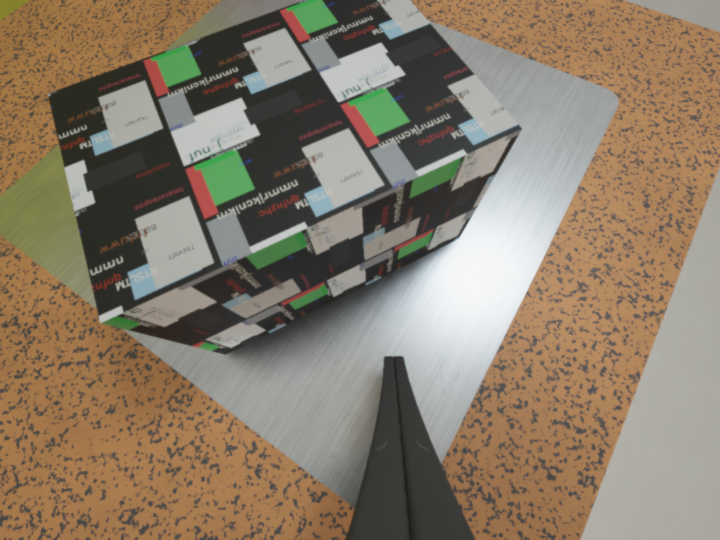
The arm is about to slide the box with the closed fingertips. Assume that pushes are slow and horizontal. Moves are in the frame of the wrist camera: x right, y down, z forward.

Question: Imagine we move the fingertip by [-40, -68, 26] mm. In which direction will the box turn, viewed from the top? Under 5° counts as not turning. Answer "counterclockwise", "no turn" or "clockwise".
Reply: no turn
